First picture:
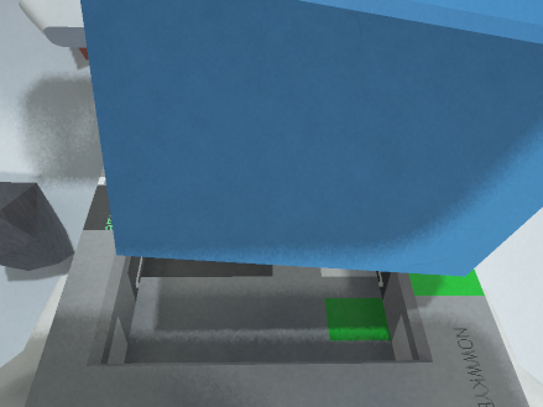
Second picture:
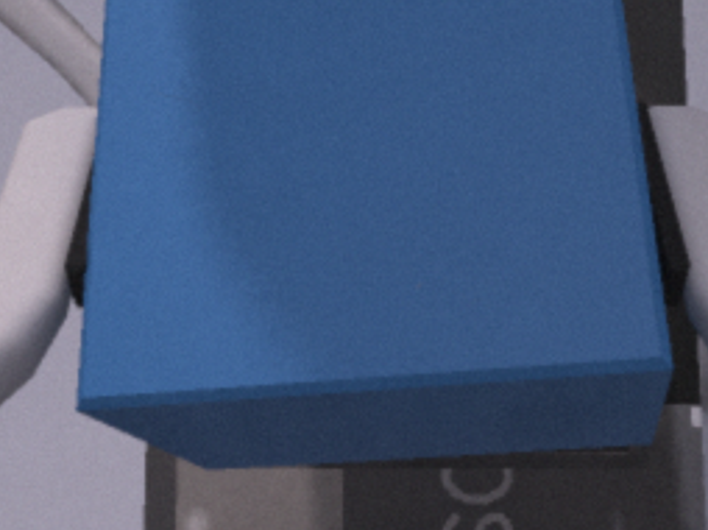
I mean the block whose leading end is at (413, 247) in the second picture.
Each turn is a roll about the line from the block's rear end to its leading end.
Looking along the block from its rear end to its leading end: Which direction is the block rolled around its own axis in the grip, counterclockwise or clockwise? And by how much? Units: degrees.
counterclockwise, 2 degrees

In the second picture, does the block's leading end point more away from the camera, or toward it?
away

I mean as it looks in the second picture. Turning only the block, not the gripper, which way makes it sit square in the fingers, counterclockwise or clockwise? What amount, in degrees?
clockwise, 2 degrees

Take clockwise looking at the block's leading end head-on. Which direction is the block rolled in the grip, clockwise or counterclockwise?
clockwise
